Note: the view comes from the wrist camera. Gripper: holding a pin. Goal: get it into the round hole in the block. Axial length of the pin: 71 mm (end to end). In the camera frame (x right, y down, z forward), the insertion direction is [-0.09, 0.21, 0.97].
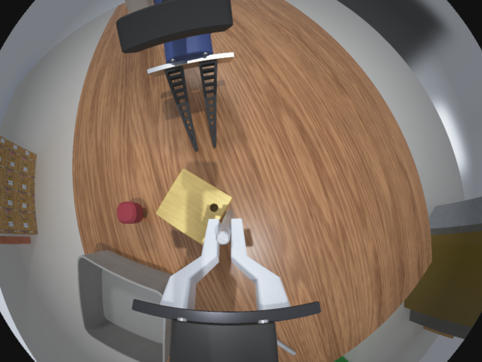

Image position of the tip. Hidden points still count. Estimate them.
[229, 214]
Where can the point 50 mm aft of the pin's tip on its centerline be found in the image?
[225, 227]
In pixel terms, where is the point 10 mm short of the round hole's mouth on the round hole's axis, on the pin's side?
[213, 207]
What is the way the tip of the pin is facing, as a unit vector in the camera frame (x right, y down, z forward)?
[-0.02, 0.02, 1.00]
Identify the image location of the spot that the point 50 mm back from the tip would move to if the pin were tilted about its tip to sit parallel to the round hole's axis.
[231, 212]
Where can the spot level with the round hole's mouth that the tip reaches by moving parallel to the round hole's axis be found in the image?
[229, 214]
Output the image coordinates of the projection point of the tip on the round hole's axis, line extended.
[213, 207]
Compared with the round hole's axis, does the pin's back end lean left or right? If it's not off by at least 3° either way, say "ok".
Left
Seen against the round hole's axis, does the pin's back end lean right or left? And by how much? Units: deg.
Left, 3.9°
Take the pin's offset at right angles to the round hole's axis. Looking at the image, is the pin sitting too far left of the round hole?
No
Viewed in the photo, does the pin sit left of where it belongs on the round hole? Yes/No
No
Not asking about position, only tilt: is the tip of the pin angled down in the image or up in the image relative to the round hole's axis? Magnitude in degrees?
Up, 11.2°
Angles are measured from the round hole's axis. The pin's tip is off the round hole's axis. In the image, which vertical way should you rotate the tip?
Down
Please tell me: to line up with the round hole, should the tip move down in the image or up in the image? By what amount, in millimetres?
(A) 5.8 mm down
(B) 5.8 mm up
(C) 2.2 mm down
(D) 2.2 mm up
B
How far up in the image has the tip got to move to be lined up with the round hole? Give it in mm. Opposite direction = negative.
5.8
